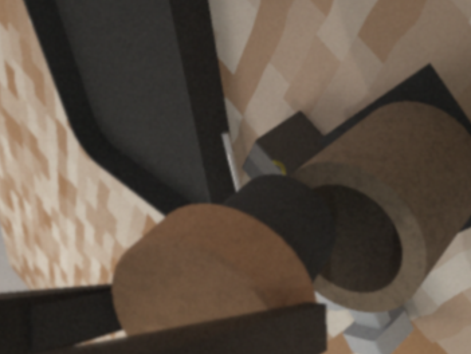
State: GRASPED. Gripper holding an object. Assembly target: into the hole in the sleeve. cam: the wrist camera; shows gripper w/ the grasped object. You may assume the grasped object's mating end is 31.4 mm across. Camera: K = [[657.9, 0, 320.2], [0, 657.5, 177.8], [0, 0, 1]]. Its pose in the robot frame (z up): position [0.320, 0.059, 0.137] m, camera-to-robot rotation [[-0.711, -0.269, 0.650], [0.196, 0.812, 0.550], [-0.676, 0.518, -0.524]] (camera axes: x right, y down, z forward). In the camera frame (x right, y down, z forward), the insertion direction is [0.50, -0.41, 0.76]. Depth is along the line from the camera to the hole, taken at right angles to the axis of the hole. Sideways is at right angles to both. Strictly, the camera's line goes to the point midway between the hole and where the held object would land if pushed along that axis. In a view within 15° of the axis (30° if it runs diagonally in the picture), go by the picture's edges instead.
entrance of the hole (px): (345, 240)
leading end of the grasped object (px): (284, 223)
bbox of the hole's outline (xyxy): [293, 184, 402, 292]
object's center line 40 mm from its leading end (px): (206, 315)
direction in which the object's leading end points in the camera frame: [0.38, -0.45, 0.81]
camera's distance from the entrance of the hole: 17.1 cm
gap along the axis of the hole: 2 mm
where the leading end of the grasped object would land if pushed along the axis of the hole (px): (288, 220)
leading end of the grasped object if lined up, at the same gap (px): (342, 243)
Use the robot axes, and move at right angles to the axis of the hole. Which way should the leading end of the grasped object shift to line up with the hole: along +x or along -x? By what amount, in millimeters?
-x, 17 mm
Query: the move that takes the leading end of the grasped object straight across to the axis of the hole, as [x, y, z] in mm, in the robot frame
[-16.9, 2.8, -4.0]
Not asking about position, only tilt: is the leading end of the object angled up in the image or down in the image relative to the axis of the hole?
up
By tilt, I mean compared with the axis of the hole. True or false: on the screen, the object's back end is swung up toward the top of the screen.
False
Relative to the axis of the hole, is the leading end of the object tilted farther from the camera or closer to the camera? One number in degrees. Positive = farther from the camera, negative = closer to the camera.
4
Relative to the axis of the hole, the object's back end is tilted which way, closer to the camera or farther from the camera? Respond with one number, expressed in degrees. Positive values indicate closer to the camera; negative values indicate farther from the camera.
4
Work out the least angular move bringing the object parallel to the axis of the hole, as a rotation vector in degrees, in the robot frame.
[1, 7, 2]
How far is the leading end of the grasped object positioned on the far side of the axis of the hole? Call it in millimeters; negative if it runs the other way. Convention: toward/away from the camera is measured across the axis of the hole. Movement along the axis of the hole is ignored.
10
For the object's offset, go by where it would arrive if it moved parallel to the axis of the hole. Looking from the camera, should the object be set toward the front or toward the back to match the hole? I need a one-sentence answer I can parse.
It should be set toward the front.
